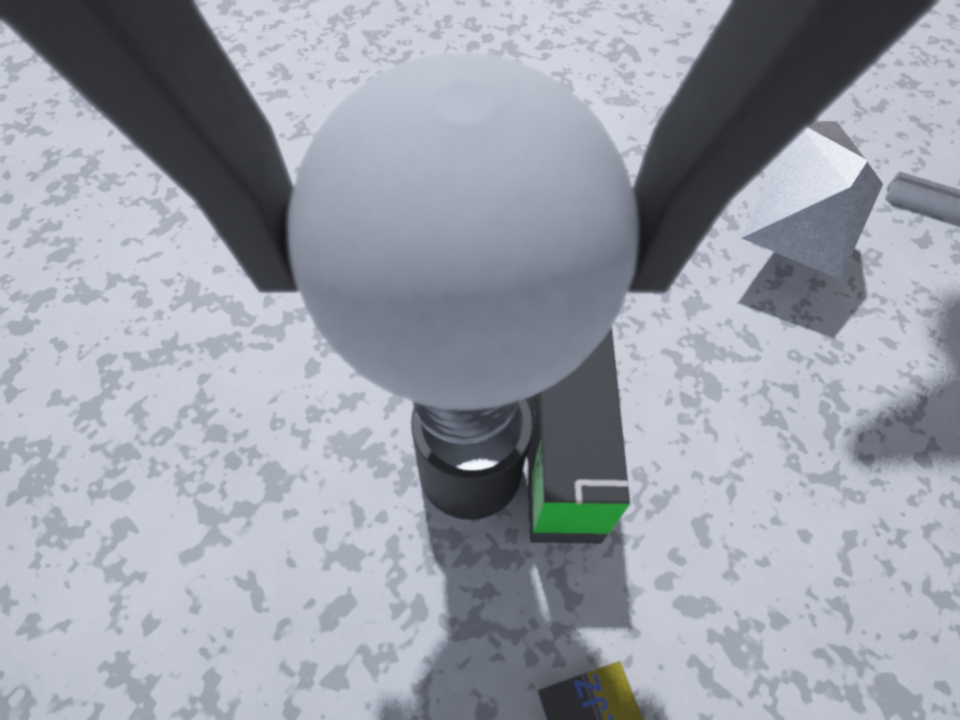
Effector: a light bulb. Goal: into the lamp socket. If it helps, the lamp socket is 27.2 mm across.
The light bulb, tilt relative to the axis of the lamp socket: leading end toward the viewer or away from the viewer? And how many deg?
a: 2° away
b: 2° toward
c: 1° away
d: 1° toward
a
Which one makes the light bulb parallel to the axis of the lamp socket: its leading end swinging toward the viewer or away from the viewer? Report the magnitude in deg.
Toward, 2°
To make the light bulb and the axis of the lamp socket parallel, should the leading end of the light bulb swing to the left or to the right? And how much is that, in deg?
0°
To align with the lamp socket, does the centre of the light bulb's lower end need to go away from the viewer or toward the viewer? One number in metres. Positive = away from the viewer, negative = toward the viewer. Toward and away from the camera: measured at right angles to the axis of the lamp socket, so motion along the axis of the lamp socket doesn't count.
0.002
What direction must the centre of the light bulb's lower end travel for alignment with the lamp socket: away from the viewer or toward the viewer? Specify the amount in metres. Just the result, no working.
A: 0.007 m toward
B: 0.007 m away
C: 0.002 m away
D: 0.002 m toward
C
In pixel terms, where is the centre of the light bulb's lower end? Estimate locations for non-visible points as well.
[465, 395]
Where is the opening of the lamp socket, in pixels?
[472, 420]
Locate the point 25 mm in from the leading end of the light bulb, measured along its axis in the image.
[464, 343]
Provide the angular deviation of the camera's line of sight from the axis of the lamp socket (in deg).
25°
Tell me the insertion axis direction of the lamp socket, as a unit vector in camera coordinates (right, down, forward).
[-0.03, 0.49, 0.87]
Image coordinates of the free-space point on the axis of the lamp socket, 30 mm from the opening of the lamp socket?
[474, 364]
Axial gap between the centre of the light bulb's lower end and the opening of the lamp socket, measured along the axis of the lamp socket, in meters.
0.019 m
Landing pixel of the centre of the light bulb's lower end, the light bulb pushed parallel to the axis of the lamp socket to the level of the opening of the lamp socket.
[464, 428]
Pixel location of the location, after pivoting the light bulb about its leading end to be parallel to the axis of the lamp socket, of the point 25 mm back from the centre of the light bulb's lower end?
[465, 340]
